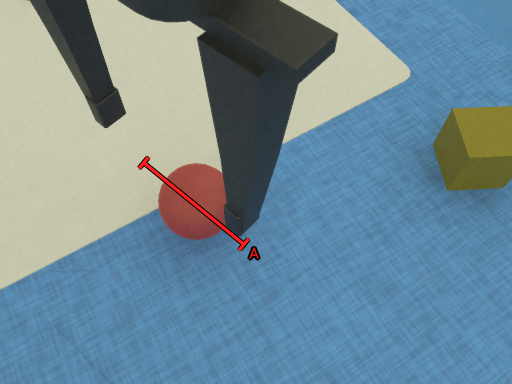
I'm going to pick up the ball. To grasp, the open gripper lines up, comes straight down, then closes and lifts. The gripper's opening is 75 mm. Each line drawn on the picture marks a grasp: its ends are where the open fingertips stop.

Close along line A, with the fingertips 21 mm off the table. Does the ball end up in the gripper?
Yes
